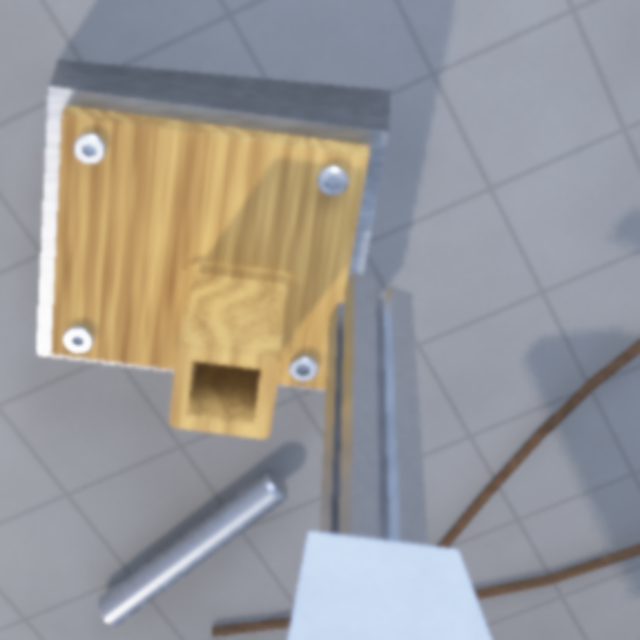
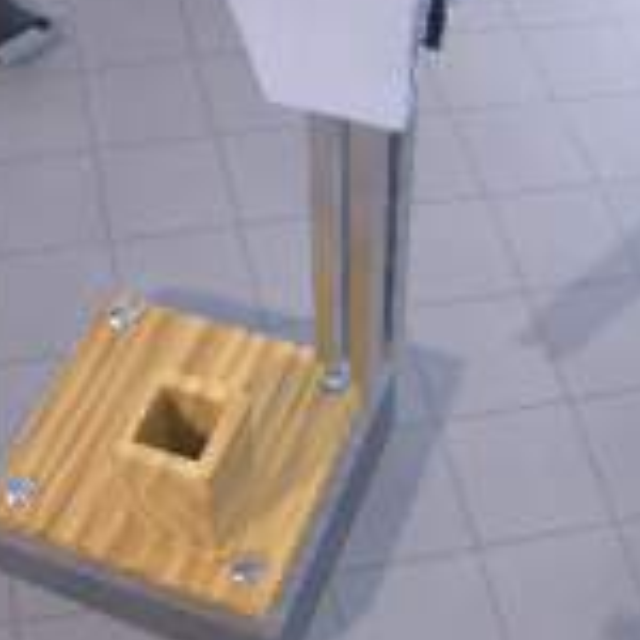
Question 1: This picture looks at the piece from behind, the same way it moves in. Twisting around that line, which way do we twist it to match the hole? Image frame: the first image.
Counterclockwise.

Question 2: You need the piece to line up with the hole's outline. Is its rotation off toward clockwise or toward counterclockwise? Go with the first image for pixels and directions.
It's off toward clockwise.

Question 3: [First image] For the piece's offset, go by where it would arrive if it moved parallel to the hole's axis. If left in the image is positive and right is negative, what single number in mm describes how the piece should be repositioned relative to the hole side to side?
+22 mm

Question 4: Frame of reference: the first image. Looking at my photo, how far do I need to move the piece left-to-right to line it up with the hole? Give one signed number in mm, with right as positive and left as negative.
-22 mm

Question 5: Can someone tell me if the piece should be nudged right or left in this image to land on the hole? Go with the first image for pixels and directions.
It should be nudged left.

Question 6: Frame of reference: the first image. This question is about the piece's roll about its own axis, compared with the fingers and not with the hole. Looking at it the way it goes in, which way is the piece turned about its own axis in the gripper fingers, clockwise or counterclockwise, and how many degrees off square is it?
16° clockwise

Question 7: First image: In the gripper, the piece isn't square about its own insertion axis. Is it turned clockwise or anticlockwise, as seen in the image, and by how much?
clockwise, 16°

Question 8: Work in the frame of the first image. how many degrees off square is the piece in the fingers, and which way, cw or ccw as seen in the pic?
16° cw

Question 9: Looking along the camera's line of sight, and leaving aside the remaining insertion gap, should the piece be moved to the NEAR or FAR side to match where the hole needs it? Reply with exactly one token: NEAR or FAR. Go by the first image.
FAR

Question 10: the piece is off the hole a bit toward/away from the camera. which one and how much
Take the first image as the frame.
toward, 20 mm
